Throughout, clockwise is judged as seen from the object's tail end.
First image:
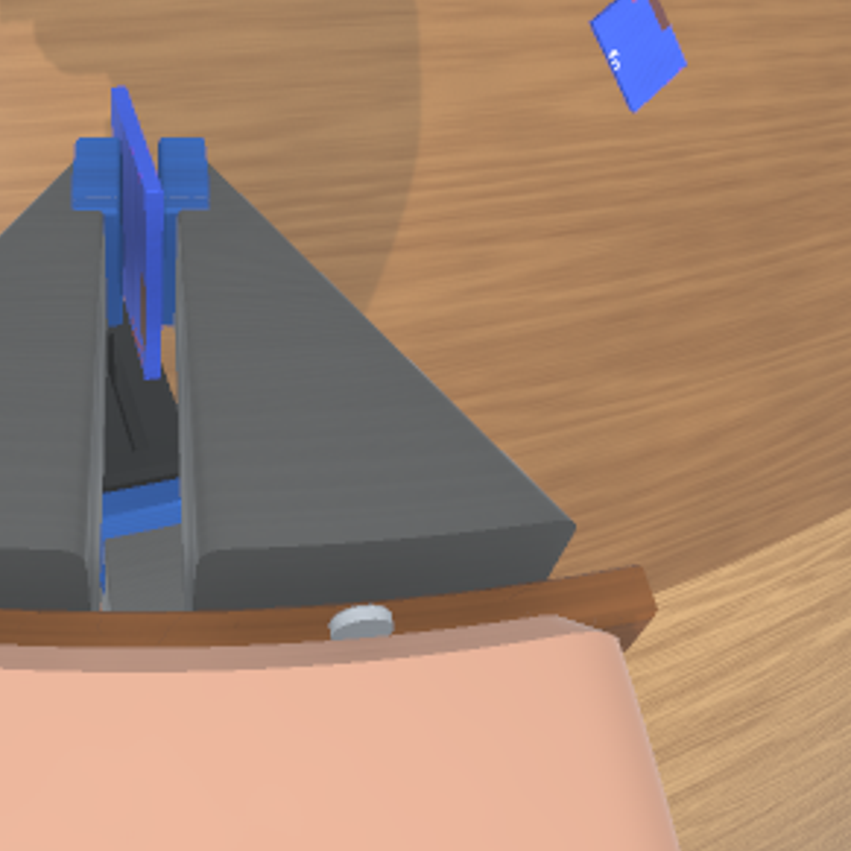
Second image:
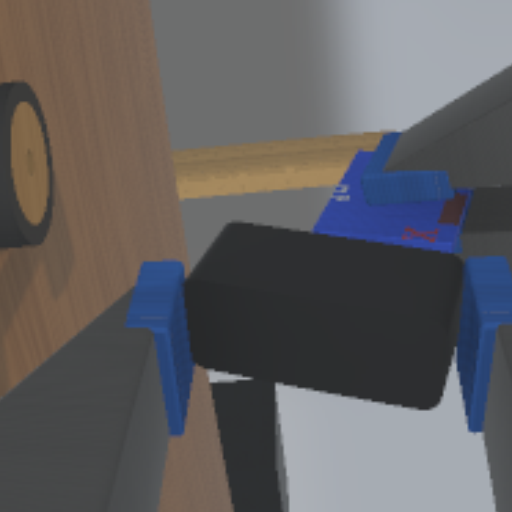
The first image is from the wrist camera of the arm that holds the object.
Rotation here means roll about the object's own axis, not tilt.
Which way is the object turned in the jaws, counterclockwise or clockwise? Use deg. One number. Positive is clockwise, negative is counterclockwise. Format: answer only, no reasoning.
-11

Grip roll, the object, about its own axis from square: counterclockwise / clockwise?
counterclockwise
